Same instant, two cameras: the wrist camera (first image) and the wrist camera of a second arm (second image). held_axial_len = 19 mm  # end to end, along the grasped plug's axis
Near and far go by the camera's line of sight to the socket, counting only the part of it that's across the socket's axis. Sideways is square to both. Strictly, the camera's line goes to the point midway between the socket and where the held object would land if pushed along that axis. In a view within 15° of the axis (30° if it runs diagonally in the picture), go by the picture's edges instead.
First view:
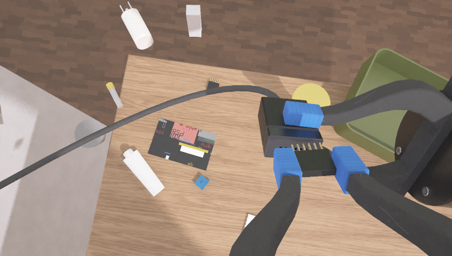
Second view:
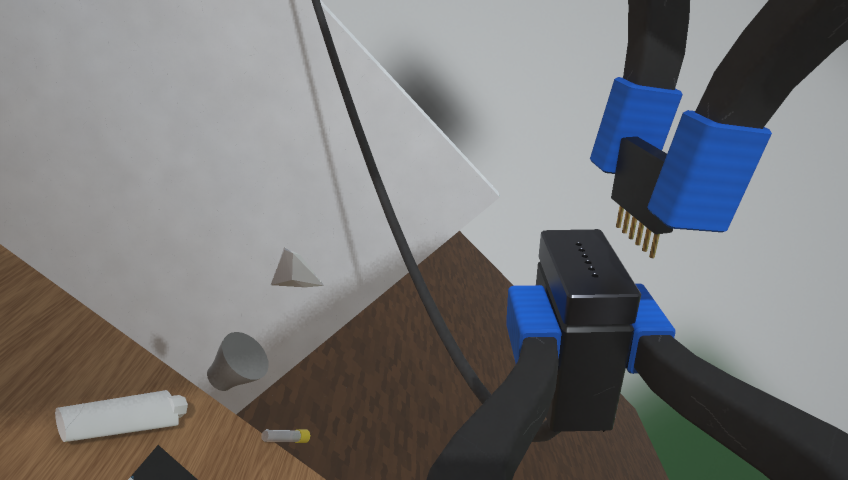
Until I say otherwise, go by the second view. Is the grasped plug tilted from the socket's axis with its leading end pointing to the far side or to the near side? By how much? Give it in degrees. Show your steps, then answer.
If it were straight, the grasped plug would be seen about 62° from end-on
It's seen about 63° from end-on
Its rear end leans 63 - 62 = 1° to the far side, so its leading end points to the near side
Final answer: near side, 1°

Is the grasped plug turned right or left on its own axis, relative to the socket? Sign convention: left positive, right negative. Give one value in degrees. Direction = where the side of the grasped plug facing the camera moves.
-11
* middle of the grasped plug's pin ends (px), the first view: (305, 144)
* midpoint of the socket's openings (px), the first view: (293, 148)
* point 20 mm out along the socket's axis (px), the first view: (301, 178)
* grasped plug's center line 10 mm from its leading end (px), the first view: (310, 158)
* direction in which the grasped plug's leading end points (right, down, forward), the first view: [0.00, -0.59, 0.81]
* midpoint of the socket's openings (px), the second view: (586, 258)
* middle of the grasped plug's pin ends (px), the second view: (634, 241)
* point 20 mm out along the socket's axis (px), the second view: (599, 169)
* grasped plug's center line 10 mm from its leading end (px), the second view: (643, 195)
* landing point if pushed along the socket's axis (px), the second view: (629, 265)
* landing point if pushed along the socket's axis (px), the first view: (303, 136)

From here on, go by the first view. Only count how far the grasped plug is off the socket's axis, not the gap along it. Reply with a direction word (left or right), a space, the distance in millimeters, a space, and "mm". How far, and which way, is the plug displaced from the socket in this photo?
right 6.2 mm

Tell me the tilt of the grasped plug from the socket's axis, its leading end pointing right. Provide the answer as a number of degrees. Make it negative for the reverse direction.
0
